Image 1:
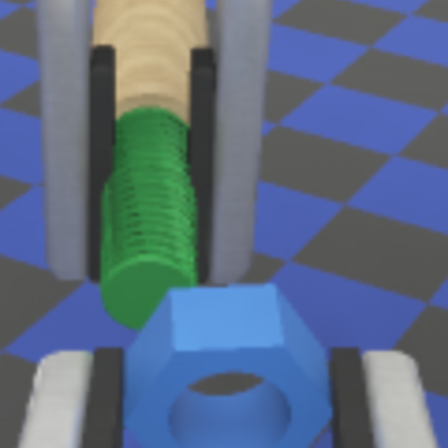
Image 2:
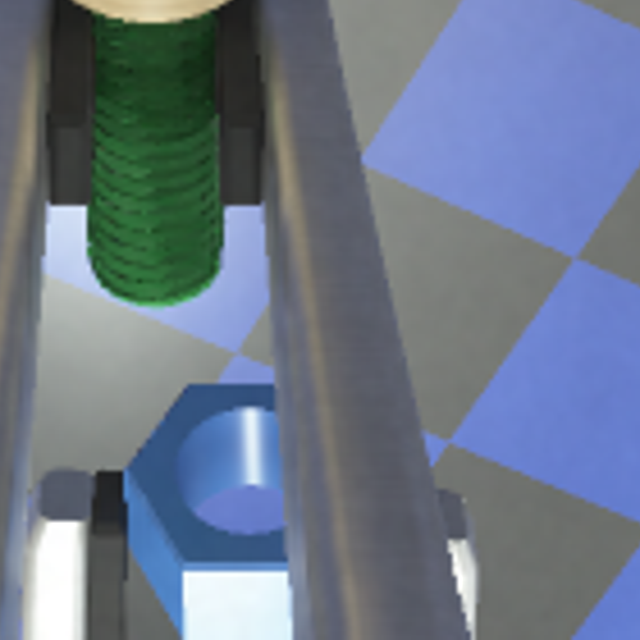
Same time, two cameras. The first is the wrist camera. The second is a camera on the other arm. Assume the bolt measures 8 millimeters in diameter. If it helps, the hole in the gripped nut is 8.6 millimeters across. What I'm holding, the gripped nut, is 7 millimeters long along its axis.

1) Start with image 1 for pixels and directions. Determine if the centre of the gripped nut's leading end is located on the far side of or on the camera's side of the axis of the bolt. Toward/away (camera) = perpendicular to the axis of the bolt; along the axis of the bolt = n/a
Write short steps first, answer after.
Image 1: leading end at (222, 352), bolt at (148, 296)
Image 2: leading end at (248, 469), bolt at (155, 258)
Let g be the gap along the axis, d the offset away from image 1's camera, and s the offset to the right in image 1
s ≈ 5.5 mm
In image 1 it looks 4.0 mm out along the axis: 0.64 g + 0.77 d - 0.02 s = 4.0
In image 2 it looks 11.7 mm out along the axis: 0.69 g - 0.73 d + 0.04 s = 11.7
Solving: g = 11.9 mm, d = -4.5 mm
=> camera's side
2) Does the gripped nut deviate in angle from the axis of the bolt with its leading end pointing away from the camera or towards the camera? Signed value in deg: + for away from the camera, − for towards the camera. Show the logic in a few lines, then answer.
If it were straight, the gripped nut would be seen about 42° from end-on
It's seen about 42° from end-on
Its tail end leans 42 - 42 = 0°
=> 0
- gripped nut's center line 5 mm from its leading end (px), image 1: (227, 400)
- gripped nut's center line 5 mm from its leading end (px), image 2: (251, 526)
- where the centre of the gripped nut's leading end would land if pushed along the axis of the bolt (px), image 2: (251, 324)
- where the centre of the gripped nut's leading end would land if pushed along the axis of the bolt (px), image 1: (217, 250)
